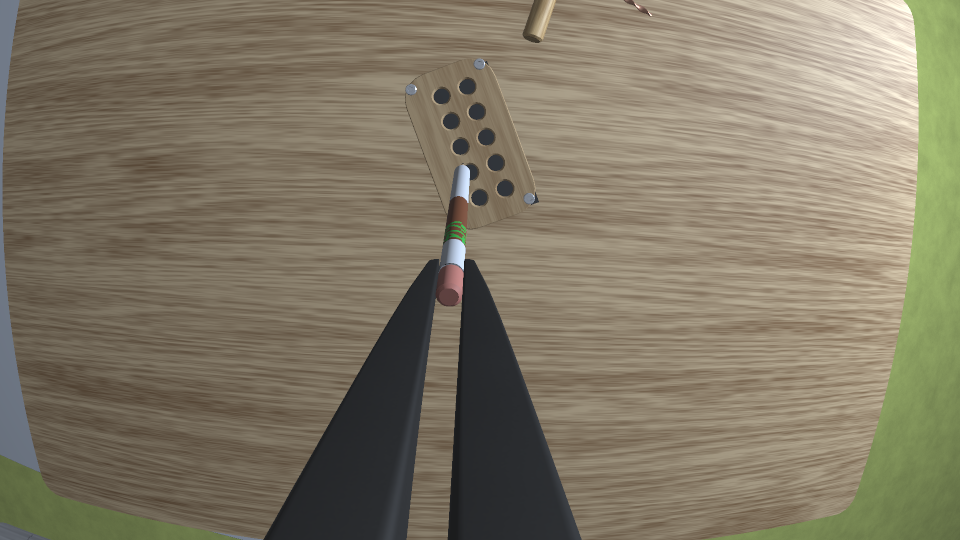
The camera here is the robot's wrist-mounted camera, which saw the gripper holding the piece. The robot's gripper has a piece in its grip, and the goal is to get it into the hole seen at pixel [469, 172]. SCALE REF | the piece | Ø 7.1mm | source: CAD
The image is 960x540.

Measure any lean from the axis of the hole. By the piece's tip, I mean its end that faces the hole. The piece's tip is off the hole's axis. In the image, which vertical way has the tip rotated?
Up

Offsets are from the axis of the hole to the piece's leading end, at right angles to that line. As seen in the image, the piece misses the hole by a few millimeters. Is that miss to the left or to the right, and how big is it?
To the left, 2.5 mm

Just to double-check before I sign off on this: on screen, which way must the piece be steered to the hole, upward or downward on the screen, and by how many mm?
Downward, 4.1 mm

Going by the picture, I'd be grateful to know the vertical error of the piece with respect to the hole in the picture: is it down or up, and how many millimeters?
Up, 4.1 mm
